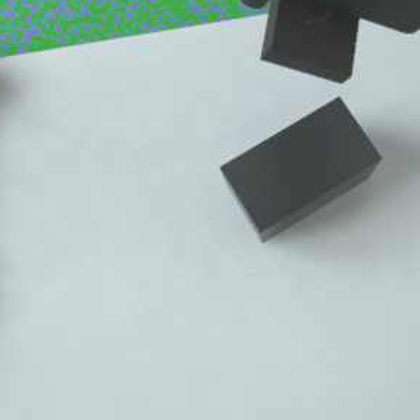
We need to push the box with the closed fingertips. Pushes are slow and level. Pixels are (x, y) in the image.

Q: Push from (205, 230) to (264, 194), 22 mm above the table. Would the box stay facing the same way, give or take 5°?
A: Yes
